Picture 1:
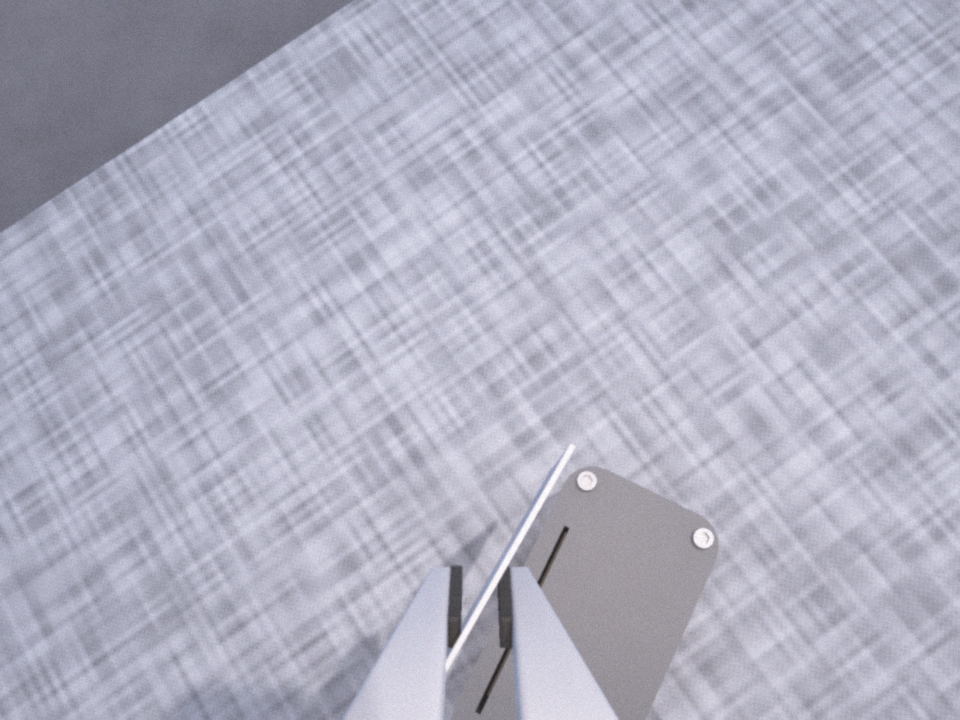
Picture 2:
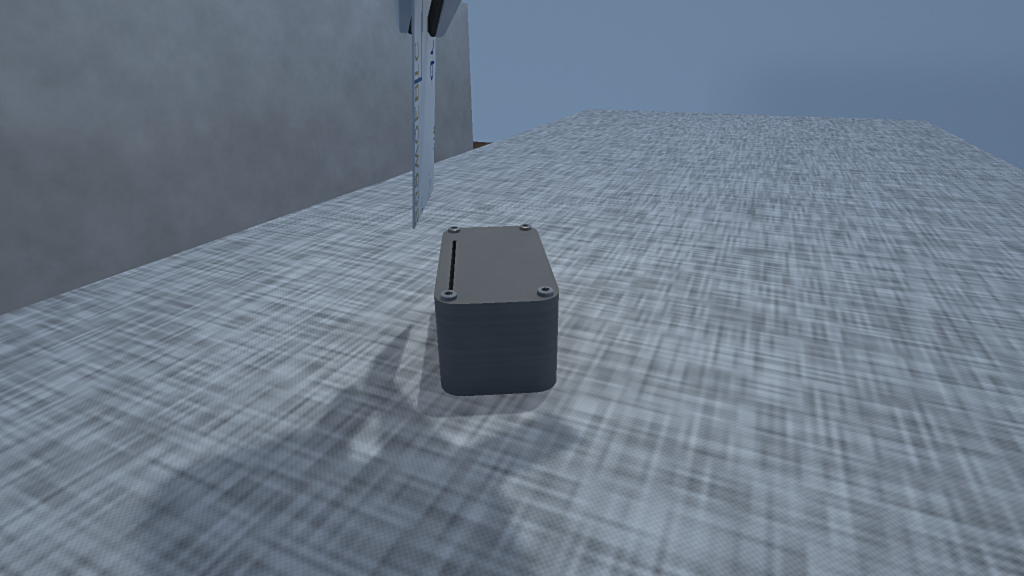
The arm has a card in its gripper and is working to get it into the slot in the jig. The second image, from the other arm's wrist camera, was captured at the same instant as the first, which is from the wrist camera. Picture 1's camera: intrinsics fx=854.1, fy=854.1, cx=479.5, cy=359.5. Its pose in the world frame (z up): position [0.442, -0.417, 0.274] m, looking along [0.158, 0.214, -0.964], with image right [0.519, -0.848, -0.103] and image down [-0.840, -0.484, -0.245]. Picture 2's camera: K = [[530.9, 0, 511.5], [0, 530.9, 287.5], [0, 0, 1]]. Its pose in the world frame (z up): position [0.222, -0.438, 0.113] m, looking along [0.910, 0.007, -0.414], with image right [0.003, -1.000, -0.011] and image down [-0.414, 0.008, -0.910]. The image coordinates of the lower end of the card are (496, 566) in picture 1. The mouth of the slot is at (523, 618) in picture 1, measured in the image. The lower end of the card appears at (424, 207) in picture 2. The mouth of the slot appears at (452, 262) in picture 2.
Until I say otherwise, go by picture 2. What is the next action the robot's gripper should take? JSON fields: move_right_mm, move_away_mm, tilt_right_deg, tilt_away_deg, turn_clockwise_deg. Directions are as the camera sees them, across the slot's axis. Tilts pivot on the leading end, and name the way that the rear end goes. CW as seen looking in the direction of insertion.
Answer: {"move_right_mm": 10.1, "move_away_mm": -10.4, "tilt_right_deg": -5, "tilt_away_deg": 2, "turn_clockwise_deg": -4}

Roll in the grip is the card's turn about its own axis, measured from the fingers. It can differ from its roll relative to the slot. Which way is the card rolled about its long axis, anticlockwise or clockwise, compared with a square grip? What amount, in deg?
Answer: clockwise, 31°
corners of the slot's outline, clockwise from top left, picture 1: (563, 527), (568, 530), (481, 712), (476, 709)
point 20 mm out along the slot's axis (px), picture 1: (518, 621)
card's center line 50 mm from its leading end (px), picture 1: (491, 580)
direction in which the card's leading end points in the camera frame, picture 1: [0.04, 0.18, 0.98]
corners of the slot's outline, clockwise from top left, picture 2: (452, 241), (456, 241), (453, 289), (448, 289)
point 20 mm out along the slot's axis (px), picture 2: (450, 215)
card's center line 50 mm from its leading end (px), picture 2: (425, 77)
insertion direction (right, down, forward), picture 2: [0.01, 0.91, 0.41]
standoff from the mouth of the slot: 21.3 mm
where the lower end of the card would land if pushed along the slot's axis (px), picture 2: (428, 255)
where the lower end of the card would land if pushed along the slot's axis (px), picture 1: (503, 567)

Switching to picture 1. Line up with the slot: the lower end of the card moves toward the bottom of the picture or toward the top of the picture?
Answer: down
